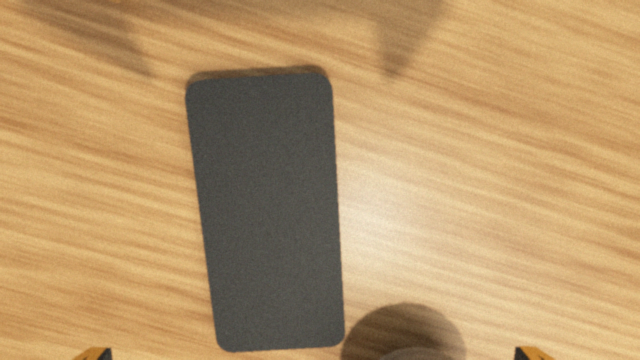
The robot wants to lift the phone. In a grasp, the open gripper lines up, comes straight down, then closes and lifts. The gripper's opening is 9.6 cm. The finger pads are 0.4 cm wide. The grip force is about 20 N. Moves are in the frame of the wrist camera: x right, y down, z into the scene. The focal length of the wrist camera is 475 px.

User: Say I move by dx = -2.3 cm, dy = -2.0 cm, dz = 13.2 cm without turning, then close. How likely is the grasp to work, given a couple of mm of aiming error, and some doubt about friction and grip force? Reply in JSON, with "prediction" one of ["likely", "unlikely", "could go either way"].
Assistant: {"prediction": "likely"}

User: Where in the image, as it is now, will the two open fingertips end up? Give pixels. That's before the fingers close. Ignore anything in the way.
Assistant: (179, 222) and (364, 222)

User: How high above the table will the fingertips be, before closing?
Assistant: 0.6 cm
